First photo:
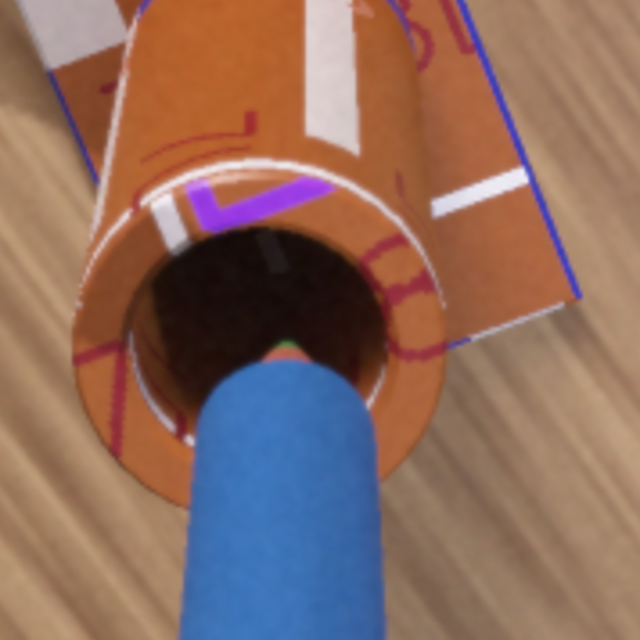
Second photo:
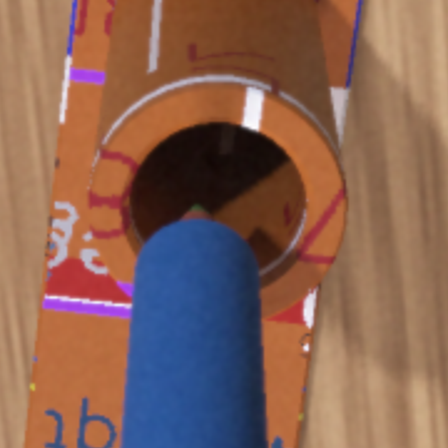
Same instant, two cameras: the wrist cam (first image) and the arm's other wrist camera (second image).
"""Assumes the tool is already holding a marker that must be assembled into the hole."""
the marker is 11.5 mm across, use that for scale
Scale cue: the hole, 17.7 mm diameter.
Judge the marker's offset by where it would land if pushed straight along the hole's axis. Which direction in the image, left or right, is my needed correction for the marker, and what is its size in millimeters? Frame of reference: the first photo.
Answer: Left, 2 mm
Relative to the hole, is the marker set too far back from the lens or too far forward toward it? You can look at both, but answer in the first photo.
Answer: Too far forward toward the lens, 1 mm.
